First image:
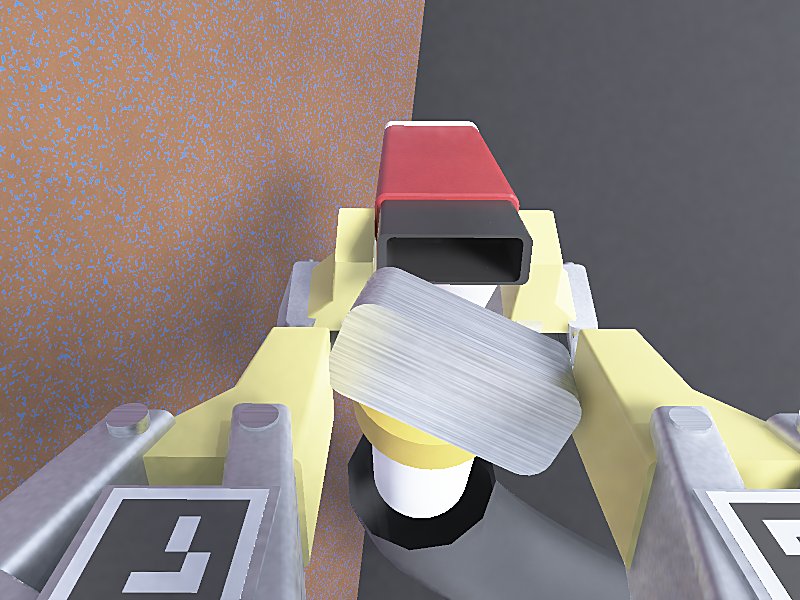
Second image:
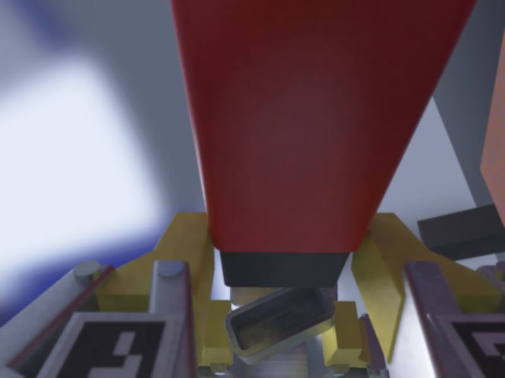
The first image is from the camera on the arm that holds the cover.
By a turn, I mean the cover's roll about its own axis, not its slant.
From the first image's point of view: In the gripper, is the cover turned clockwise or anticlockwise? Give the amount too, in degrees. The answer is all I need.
Clockwise, 23°
